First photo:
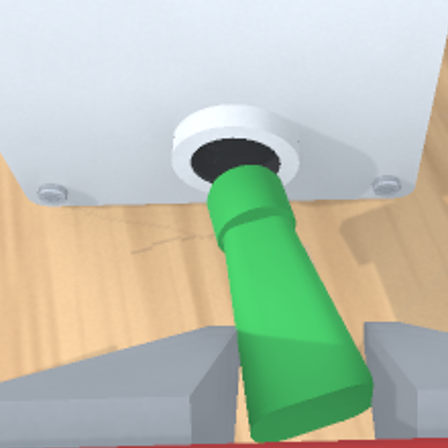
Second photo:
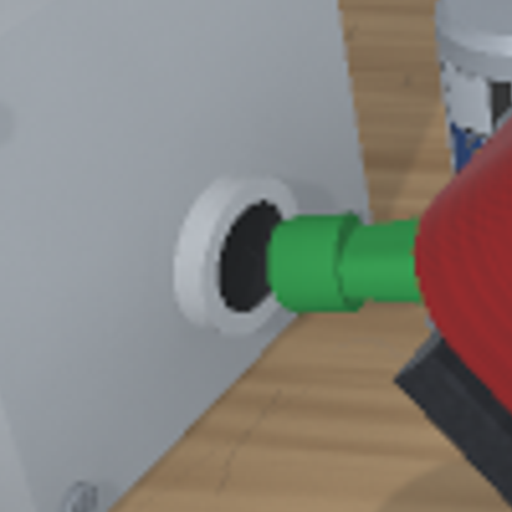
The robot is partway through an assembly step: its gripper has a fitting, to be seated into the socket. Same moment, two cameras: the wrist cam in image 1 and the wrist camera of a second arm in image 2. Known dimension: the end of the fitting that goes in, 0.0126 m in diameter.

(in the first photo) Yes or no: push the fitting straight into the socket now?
No. Swing the fitting's back end 15° left and 8° away from the camera, pivoting on its tip. Shift the fitting 1.3 mm left and 1.0 mm toward the camera. Then guide it straight in.
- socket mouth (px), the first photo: (235, 164)
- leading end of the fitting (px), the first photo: (242, 187)
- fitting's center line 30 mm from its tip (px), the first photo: (296, 353)
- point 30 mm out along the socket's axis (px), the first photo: (228, 342)
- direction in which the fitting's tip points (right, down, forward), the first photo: [-0.30, -0.69, 0.66]
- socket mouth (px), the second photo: (253, 257)
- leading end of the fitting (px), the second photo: (285, 265)
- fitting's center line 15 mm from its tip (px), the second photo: (396, 260)
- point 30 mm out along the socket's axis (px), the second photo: (456, 308)
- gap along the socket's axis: 4.0 mm
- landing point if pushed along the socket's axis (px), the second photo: (259, 258)
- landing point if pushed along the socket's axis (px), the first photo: (243, 167)
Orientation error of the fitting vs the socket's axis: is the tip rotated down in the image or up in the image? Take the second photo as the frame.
down
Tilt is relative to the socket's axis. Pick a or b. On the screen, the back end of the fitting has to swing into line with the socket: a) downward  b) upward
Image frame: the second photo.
a
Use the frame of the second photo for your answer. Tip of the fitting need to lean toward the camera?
No
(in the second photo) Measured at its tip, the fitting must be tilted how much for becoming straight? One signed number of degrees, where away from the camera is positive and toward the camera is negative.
+8°
